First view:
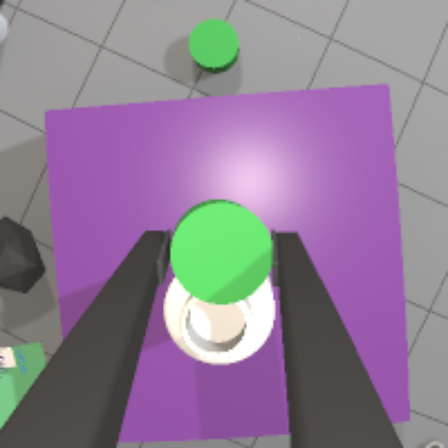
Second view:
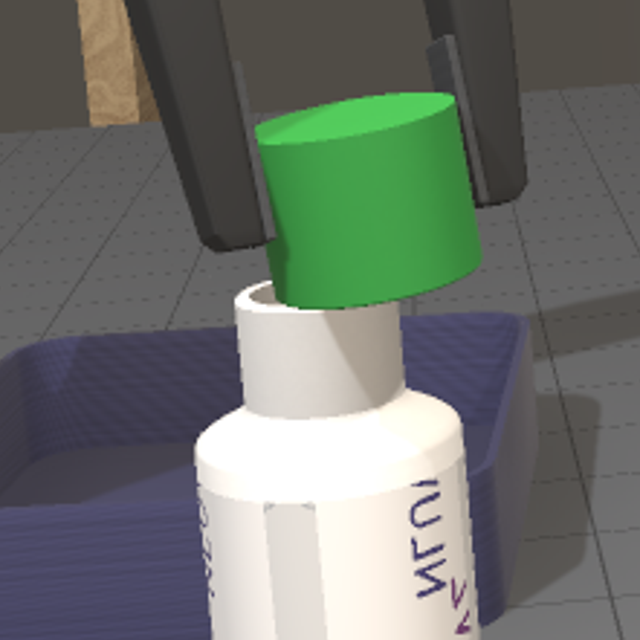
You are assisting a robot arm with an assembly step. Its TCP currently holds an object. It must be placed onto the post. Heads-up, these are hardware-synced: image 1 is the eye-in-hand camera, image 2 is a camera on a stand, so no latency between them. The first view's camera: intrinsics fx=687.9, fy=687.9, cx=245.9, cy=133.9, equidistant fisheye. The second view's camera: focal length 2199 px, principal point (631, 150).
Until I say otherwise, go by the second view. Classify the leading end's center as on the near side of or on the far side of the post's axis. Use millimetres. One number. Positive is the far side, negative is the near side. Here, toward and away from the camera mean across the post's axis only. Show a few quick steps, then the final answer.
The second view: leading end at (379, 278), post at (315, 289)
The first view: leading end at (217, 244), post at (215, 324)
Let g be the gap along the axis, d the offset away from the second view's camera, and s the offset to the right in the second view
s ≈ 7.2 mm
In the second view it looks 0.6 mm out along the axis: 0.98 g + 0.22 d = 0.6
In the first view it looks -19.2 mm out along the axis: 0.22 g + 0.96 d - 0.15 s = -19.2
Solving: g = 5.1 mm, d = -20.0 mm
So: -20.0
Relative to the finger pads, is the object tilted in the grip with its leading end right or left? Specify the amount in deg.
Right, 6 degrees
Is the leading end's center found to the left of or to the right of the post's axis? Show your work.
Leading end at (379, 278), post at (315, 289)
Gap along the axis ≈ 5.1 mm
Pushed straight on, it lands at (383, 323)
Its miss has a component of 64.7 px right
Scale that way ≈ 8.95 px/mm
Offset = 64.7 / 8.95 = 7.2 mm
So: Right
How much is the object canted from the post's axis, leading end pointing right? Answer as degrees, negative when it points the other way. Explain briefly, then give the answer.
Leading end at (379, 278)
10 mm back along its center line: (363, 189)
If it were straight, that would be at (371, 187)
The difference has a component of 9.0 px left
At about 9.39 px/mm, that's 9.0 / 9.39 = 1.0 mm
Its rear end leans asin(1.0 / 10) = 6° that way, so its leading end points right
So: 6
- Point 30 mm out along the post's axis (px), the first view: (208, 354)
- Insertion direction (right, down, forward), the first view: [0.01, 0.06, 1.00]
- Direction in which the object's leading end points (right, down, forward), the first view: [-0.09, 0.05, 0.99]
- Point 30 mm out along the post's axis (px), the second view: (292, 35)
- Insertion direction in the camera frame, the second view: [0.07, 0.98, 0.17]
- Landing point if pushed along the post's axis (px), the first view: (218, 243)
